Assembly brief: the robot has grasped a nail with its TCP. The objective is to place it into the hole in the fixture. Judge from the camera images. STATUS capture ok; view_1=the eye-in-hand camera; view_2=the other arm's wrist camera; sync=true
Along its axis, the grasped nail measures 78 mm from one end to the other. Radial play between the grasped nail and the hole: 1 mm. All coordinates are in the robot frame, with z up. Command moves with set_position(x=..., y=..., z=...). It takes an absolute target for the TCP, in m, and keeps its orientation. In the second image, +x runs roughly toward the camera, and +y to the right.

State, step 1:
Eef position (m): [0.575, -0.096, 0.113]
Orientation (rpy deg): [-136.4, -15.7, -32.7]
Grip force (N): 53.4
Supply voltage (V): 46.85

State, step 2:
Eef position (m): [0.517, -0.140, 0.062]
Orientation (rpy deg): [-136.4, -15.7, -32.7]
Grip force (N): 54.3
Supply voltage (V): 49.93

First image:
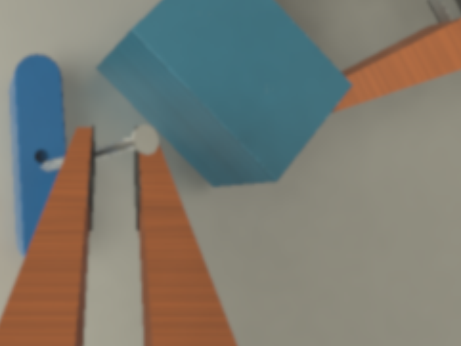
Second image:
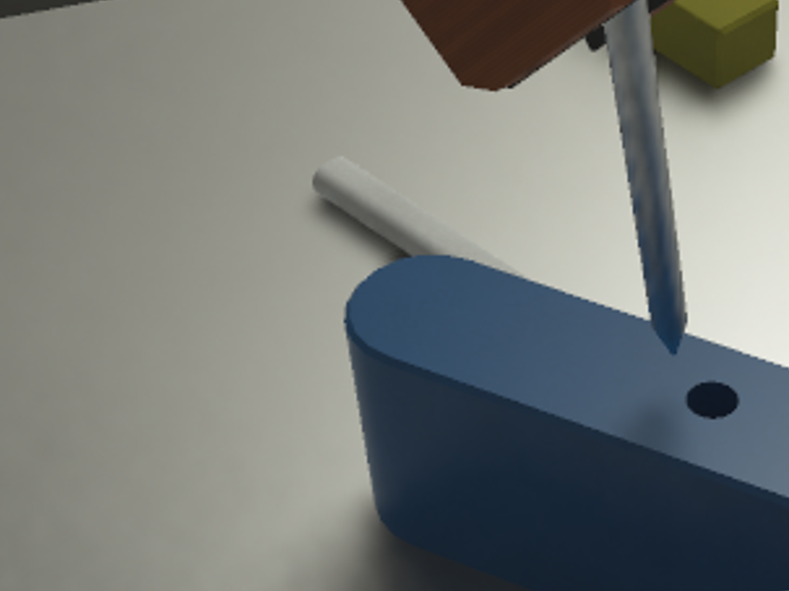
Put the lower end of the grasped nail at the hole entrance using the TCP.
set_position(x=0.520, y=-0.135, z=0.058)
